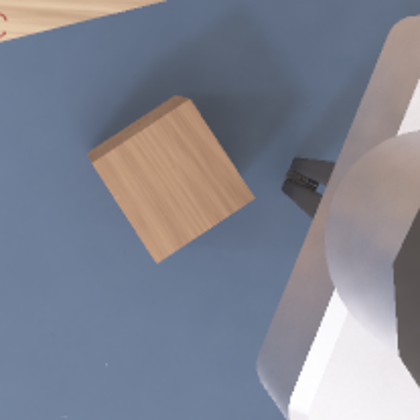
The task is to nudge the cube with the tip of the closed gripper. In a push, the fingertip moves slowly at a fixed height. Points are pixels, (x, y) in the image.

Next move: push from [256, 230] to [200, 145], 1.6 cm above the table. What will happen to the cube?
It slides, and turns counterclockwise by about 40° (seen from above).
